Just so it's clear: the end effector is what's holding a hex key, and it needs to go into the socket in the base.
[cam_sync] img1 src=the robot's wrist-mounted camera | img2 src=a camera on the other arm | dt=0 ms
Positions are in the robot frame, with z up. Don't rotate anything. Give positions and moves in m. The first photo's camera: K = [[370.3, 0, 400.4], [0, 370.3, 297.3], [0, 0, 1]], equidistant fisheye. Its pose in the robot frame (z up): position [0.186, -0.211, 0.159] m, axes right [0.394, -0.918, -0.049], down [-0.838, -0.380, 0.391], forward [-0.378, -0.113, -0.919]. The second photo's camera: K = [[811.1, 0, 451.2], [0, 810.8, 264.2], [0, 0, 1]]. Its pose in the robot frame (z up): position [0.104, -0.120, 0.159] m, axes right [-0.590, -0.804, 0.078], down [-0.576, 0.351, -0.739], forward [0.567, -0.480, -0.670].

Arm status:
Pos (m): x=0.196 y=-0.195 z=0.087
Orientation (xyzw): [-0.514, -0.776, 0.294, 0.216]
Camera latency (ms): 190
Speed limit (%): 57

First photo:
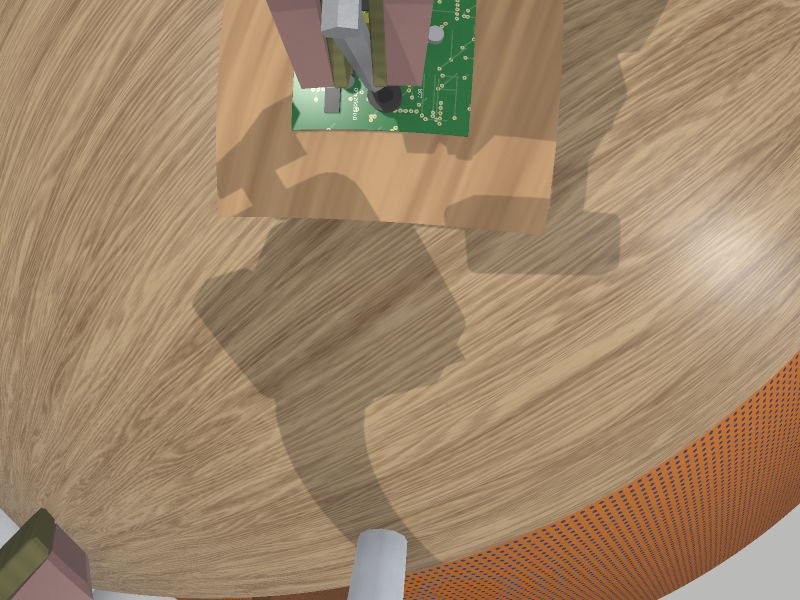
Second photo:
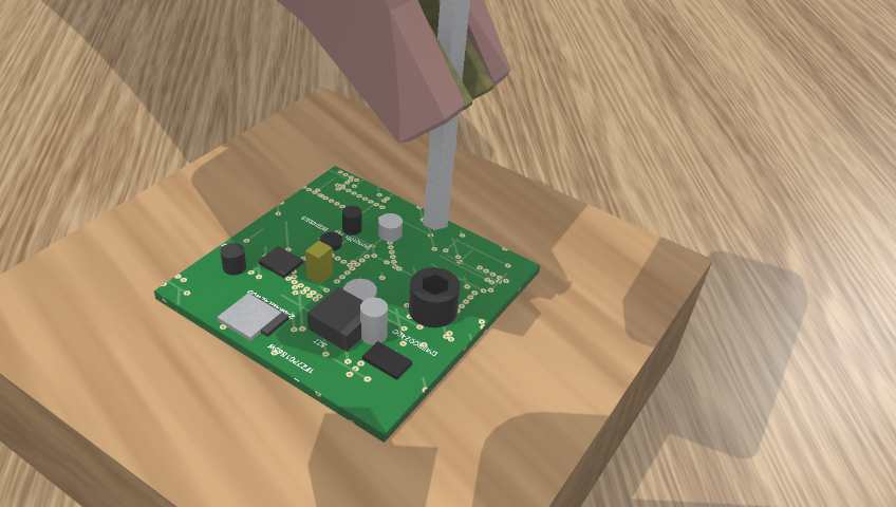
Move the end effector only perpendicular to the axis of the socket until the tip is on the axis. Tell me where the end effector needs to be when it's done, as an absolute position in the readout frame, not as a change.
x=0.196 y=-0.196 z=0.087
